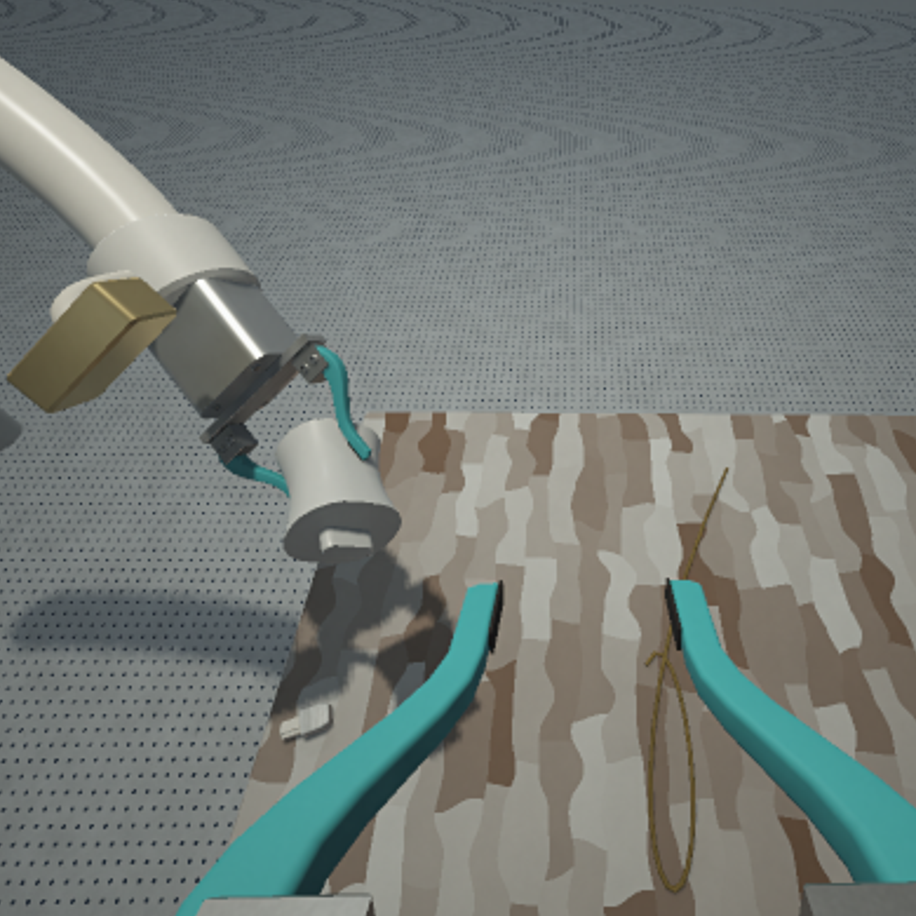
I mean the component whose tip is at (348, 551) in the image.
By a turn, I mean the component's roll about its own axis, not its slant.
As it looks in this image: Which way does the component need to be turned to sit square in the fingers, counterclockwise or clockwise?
clockwise

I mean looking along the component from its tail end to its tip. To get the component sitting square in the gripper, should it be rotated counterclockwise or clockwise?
counterclockwise

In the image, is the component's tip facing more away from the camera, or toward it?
toward
